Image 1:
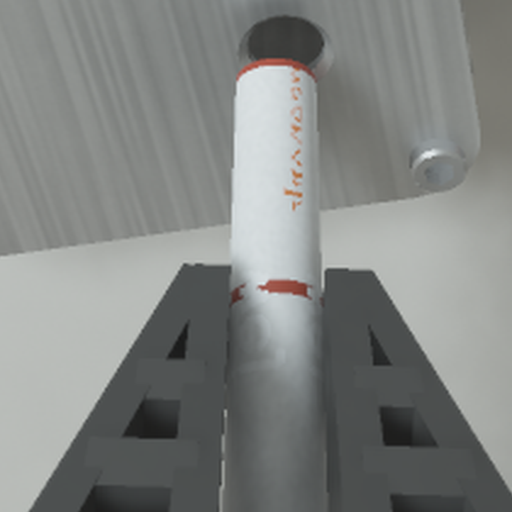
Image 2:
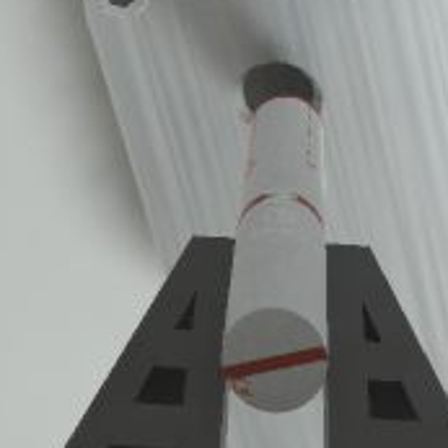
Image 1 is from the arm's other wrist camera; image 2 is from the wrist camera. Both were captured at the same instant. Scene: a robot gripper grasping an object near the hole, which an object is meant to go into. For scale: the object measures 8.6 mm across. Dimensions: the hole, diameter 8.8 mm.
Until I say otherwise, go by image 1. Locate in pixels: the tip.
(276, 80)

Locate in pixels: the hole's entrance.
(285, 53)

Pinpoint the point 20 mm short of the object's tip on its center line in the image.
(275, 282)

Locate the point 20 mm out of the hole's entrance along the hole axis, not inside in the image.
(287, 206)

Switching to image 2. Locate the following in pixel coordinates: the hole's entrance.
(278, 98)

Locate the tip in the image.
(286, 130)

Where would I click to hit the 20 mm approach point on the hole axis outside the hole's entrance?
(272, 235)

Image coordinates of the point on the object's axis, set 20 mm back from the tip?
(281, 227)

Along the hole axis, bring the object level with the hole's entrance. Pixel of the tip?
(287, 102)

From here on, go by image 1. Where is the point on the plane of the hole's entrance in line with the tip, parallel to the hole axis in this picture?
(276, 49)

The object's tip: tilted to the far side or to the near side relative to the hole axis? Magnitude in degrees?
Near side, 16°
